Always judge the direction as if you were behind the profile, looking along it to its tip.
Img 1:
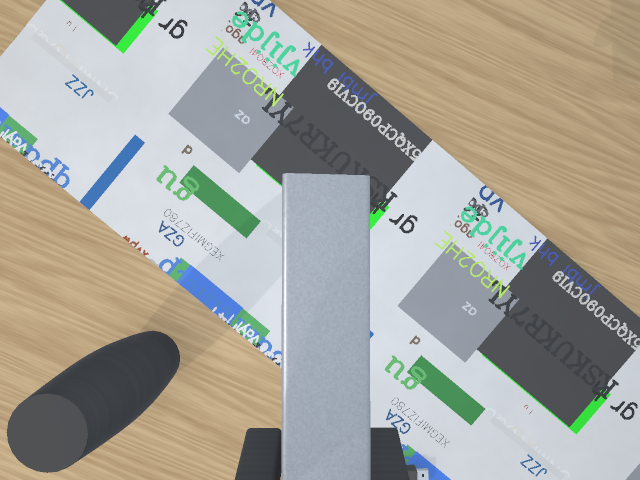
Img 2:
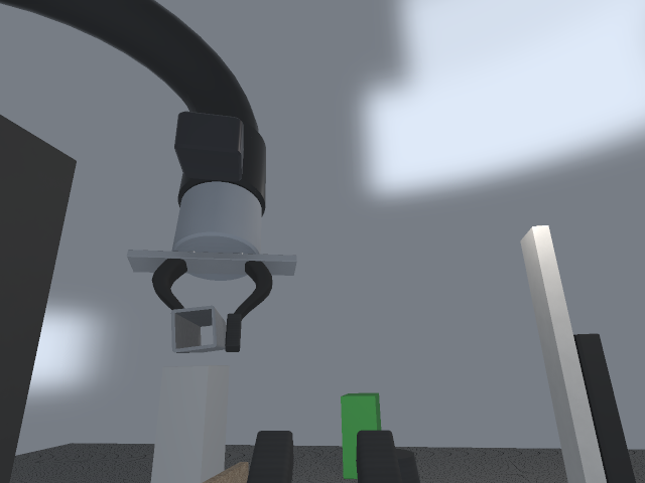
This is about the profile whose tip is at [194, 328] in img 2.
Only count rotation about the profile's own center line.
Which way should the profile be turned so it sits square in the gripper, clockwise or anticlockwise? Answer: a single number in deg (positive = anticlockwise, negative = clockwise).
6.8
